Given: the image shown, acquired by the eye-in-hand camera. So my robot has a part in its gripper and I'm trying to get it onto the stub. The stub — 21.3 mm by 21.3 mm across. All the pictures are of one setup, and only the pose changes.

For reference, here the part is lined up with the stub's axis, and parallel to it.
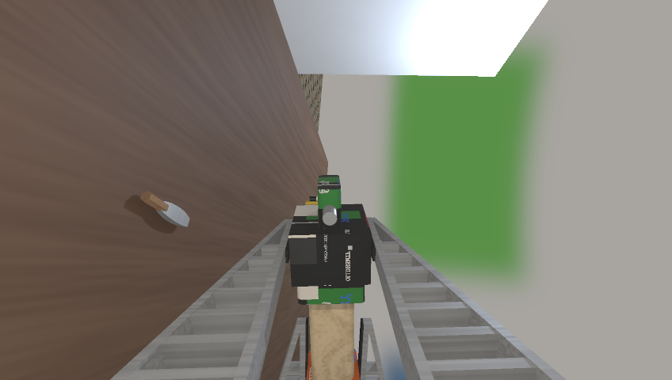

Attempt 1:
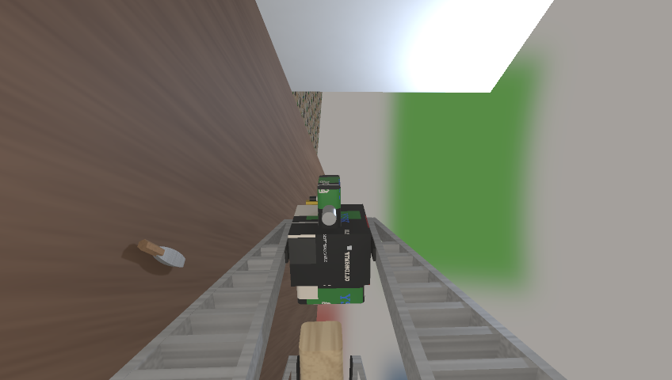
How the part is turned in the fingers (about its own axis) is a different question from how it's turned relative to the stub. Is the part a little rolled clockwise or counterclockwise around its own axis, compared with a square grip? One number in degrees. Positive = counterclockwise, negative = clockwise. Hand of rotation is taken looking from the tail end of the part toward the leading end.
-1
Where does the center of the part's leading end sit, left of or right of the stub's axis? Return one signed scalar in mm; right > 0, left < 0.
5.9
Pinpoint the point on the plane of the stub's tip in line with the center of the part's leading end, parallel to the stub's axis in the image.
(332, 334)

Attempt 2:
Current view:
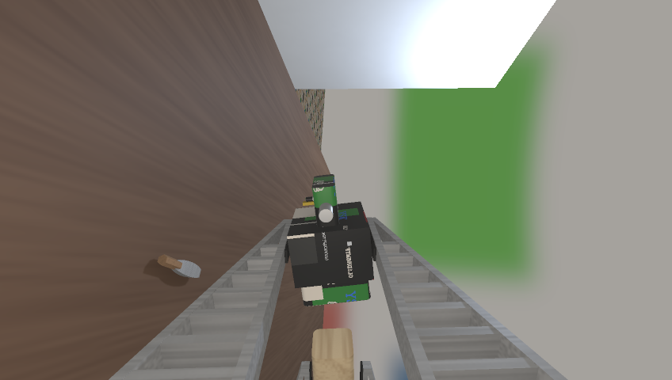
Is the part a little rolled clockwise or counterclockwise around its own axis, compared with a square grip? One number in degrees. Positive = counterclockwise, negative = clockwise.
0
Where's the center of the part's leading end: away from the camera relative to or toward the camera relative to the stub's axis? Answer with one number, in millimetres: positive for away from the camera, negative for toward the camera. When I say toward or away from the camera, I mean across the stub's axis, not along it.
-5.2
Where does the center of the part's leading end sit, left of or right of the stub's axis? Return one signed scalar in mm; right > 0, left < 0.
3.2
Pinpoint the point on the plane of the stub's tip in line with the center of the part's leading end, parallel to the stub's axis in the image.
(339, 349)

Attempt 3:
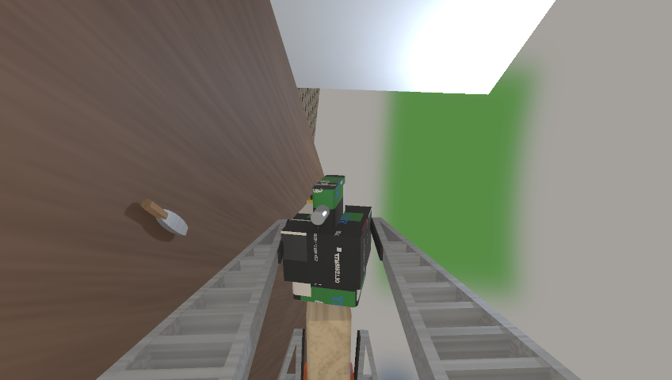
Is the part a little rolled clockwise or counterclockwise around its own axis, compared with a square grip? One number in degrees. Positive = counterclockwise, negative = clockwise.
-14
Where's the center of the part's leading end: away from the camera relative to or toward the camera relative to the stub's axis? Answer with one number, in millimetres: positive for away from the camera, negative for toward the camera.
1.1
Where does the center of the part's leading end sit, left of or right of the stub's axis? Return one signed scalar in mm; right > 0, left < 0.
1.5
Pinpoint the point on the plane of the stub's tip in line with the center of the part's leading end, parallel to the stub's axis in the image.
(331, 305)

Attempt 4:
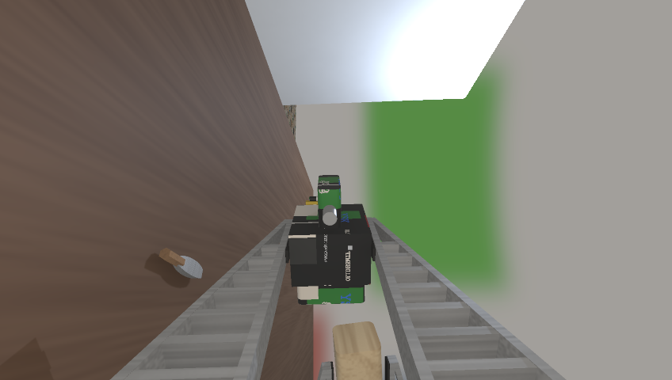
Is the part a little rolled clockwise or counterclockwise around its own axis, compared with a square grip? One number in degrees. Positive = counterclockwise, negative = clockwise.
0
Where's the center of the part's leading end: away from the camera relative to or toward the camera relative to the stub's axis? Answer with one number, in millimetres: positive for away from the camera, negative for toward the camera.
5.2
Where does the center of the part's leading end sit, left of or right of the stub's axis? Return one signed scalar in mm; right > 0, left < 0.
-10.1
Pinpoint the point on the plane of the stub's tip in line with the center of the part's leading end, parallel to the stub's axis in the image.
(334, 331)

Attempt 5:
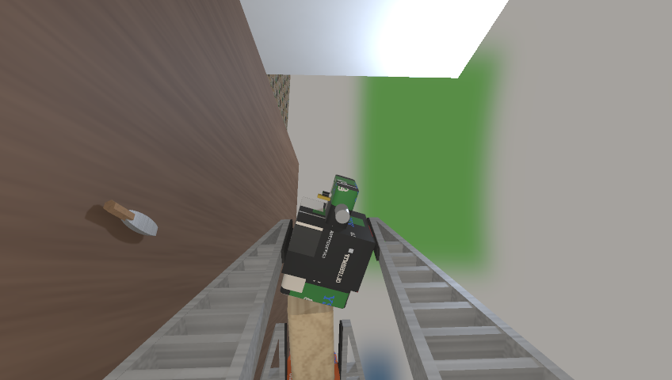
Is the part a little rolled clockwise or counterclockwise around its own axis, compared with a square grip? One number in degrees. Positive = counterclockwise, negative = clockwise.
0
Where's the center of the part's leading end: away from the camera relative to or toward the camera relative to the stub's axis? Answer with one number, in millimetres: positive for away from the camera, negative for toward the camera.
0.1
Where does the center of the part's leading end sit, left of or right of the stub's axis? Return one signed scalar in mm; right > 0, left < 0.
2.2
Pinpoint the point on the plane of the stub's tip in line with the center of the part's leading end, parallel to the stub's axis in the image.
(314, 299)

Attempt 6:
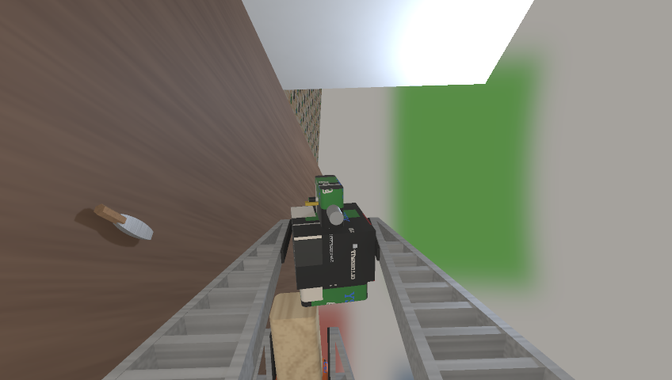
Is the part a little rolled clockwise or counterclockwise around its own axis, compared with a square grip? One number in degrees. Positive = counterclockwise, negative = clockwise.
8
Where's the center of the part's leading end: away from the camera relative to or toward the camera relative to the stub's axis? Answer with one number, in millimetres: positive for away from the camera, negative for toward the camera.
1.8
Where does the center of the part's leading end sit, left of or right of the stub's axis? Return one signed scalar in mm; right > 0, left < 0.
18.0
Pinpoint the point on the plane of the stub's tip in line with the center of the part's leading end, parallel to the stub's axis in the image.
(331, 298)
